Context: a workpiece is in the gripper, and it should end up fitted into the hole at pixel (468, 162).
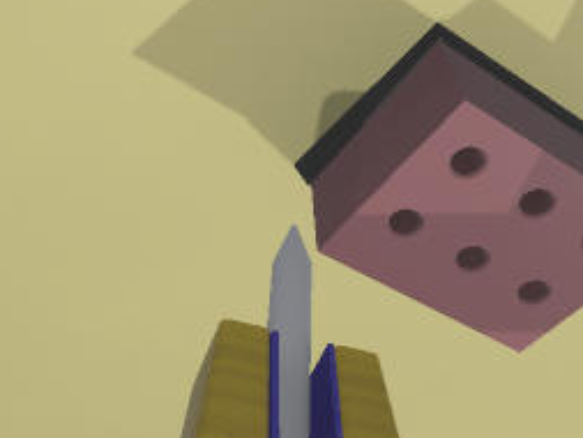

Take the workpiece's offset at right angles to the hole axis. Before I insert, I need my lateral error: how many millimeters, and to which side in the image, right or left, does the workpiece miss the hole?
29 mm, left
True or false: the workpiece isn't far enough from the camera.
True
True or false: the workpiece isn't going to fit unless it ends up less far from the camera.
False
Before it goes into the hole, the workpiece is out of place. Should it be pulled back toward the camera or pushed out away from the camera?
Pushed out
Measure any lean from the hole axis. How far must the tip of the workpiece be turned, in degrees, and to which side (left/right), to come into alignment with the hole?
3 degrees, left
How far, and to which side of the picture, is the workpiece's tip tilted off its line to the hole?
3° to the right
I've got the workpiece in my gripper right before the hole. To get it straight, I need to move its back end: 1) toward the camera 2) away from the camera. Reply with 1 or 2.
2
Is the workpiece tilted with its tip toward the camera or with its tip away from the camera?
It's tilted 2° with its tip away from the camera.
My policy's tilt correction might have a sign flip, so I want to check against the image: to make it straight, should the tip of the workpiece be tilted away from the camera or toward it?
The tip should be tilted toward the camera.
